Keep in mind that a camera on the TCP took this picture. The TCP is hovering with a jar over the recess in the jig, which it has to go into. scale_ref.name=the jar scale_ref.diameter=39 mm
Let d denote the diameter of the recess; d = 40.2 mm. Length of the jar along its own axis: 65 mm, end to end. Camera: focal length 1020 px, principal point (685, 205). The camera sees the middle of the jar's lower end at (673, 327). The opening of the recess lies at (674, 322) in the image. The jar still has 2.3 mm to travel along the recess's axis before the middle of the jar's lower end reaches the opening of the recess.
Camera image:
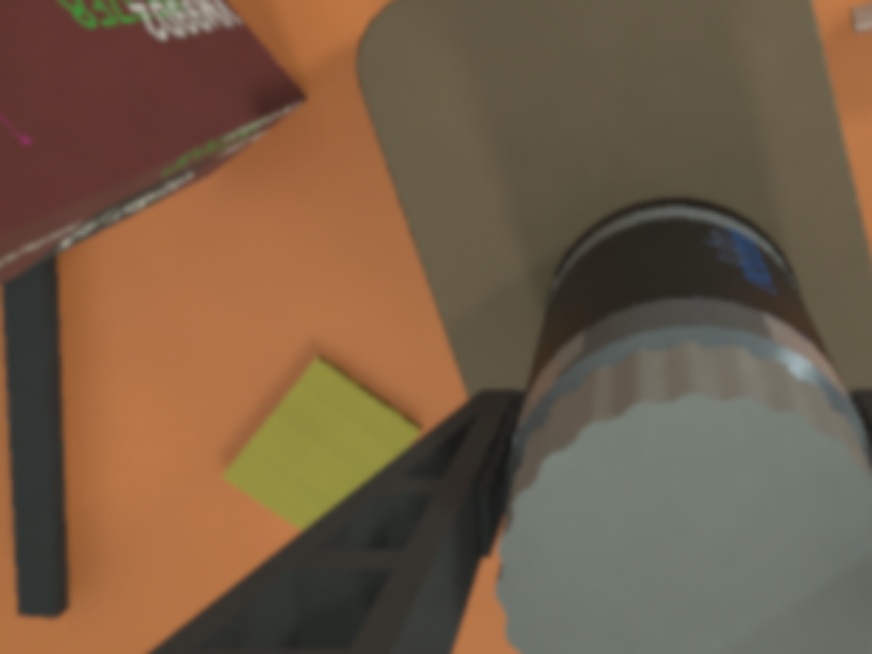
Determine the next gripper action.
It's lined up and straight, so push it straight in.
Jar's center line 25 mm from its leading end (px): (680, 396)
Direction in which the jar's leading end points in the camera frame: [-0.05, -0.24, 0.97]
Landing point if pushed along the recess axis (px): (673, 322)
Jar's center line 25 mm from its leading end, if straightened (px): (677, 397)
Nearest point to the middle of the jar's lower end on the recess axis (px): (674, 327)
